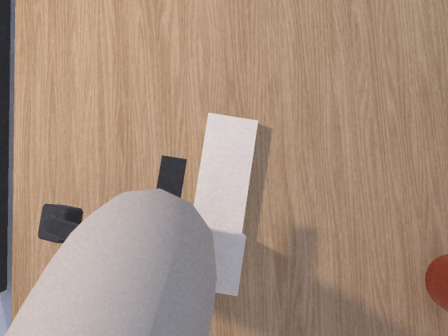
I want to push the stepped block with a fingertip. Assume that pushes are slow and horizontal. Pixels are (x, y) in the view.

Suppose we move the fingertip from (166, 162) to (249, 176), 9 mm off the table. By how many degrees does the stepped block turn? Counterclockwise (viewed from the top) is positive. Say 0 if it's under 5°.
-38
